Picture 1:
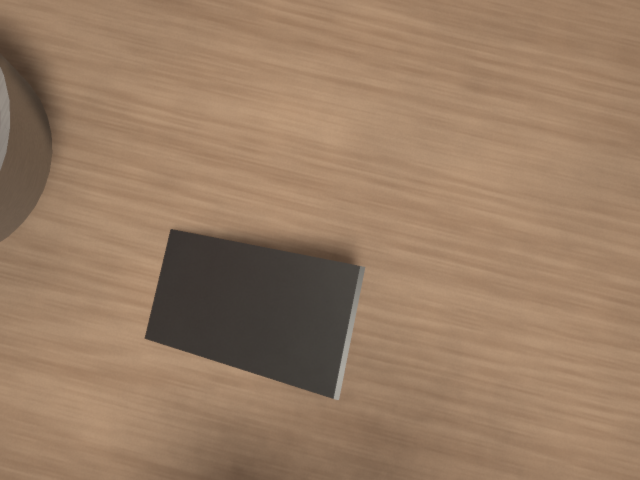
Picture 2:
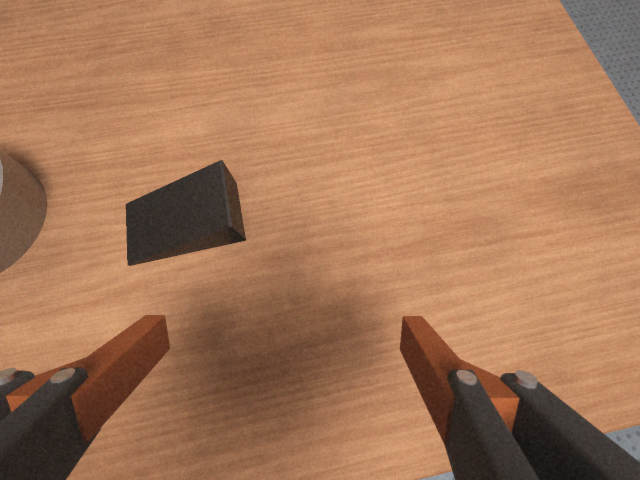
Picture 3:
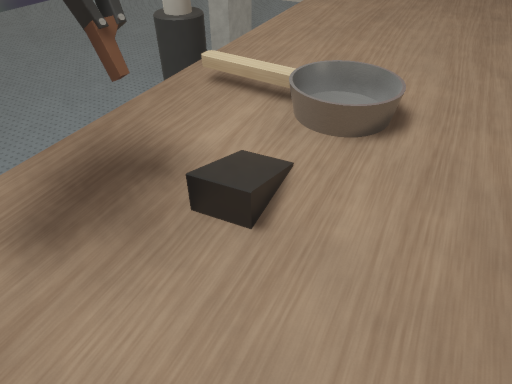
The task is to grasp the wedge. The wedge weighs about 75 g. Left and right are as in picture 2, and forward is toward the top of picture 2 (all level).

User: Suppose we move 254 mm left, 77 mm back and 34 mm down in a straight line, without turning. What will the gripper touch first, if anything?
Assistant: Nothing
